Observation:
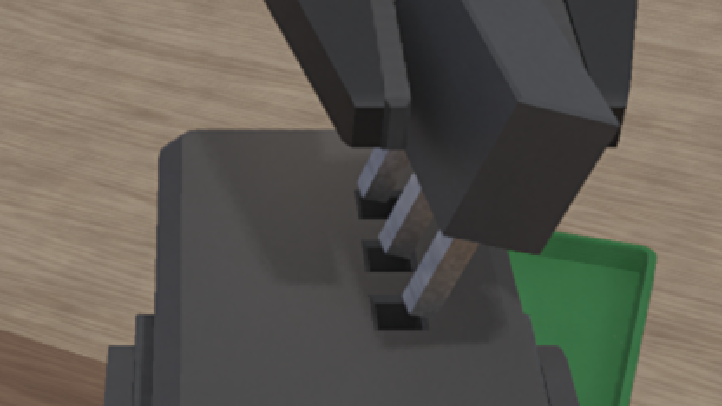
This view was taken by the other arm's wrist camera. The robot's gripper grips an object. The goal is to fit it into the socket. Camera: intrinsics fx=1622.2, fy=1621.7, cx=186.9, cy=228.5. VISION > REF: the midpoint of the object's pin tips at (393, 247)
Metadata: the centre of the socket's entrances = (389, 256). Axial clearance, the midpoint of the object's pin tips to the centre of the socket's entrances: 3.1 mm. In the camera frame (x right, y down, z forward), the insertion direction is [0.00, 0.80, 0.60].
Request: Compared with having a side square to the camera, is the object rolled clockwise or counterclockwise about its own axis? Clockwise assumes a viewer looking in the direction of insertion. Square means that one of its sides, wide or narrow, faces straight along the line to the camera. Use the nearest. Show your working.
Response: Across its leading end, its midline runs from (381, 245) to (405, 249)
Square to the camera, that would run from (381, 240) to (405, 253)
So it's rolled about 32° counterclockwise
Answer: counterclockwise

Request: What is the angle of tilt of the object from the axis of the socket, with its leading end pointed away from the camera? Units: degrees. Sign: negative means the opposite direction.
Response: -4

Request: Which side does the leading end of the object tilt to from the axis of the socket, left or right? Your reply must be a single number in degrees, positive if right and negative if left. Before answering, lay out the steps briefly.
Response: Leading end at (393, 247)
20 mm back along its center line: (496, 62)
If it were straight, that would be at (412, 51)
The difference has a component of 85.0 px right
At about 12.42 px/mm, that's 85.0 / 12.42 = 6.8 mm
Its back end leans asin(6.8 / 20) = 20° that way, so its leading end points left
Answer: -20

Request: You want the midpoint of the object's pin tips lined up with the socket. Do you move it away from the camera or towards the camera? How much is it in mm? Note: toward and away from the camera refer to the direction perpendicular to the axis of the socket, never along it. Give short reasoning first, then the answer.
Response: Leading end at (393, 247), socket at (389, 256)
Gap along the axis ≈ 3.1 mm
Pushed straight in, it lands at (391, 274)
Its miss has a component of 18.3 px towards the camera
Scale that way ≈ 6.77 px/mm
Offset = 18.3 / 6.77 = 2.7 mm
Answer: away, 2.7 mm

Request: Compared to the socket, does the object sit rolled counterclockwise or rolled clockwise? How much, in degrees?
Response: counterclockwise, 10°

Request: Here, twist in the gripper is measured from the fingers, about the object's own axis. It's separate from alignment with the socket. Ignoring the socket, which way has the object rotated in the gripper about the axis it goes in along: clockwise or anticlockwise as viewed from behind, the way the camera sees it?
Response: anticlockwise

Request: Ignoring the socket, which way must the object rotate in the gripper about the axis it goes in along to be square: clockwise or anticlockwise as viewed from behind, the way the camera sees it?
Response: clockwise
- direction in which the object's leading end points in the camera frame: [-0.35, 0.76, 0.55]
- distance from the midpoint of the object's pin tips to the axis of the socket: 2.7 mm
